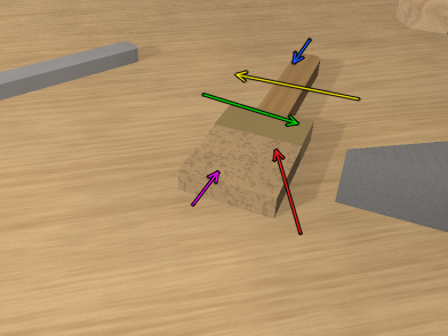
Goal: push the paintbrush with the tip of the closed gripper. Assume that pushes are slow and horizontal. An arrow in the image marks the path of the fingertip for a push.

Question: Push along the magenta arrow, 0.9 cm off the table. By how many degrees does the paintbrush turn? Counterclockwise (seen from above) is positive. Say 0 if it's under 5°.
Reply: 0
